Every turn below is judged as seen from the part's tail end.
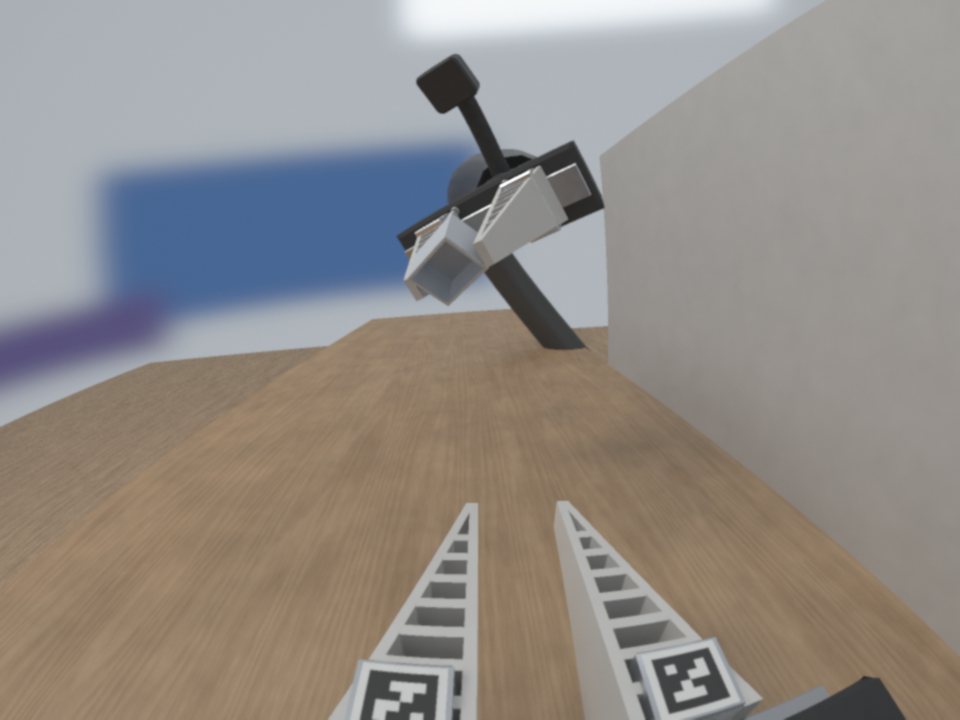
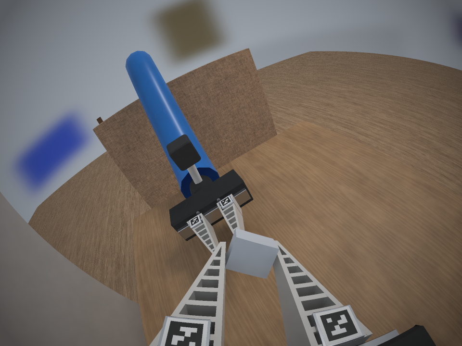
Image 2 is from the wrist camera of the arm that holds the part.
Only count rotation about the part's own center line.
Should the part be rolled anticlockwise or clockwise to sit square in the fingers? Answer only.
Anticlockwise
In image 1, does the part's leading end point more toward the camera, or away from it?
Toward
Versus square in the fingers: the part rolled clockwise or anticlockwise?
Clockwise
